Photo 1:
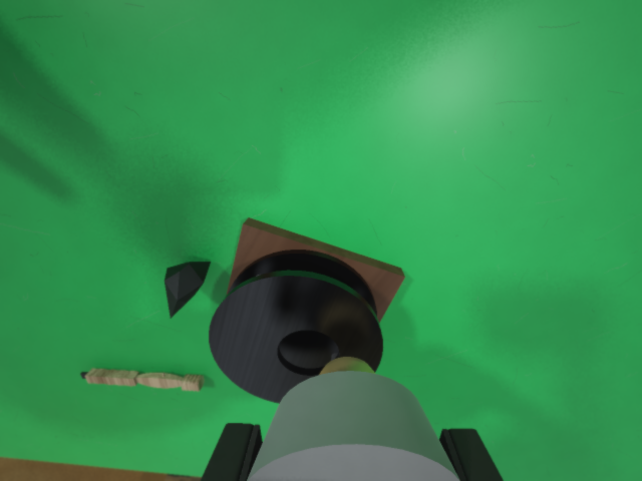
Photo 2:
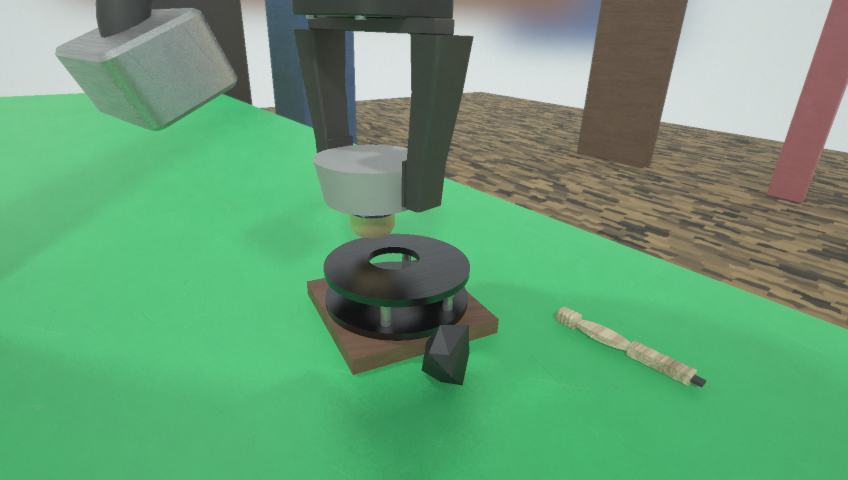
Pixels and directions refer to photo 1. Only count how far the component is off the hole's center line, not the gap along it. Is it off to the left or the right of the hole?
right
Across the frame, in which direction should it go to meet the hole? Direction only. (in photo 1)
left
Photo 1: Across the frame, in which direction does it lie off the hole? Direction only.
right
